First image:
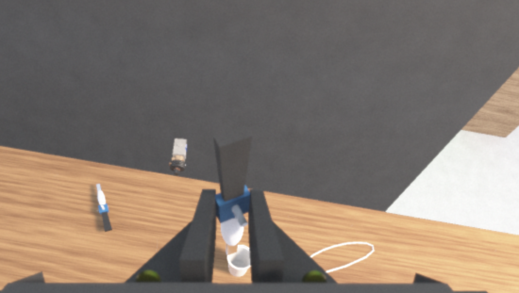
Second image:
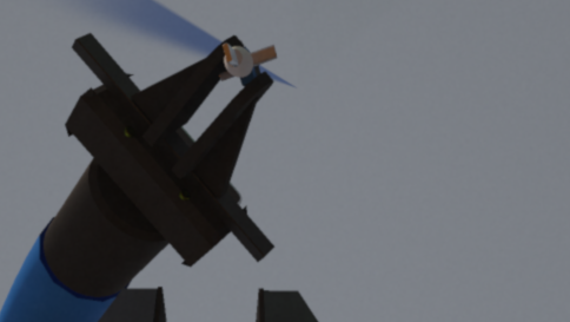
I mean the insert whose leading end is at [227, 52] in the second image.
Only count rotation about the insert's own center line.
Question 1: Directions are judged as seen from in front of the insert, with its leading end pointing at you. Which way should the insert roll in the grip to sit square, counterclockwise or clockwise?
counterclockwise
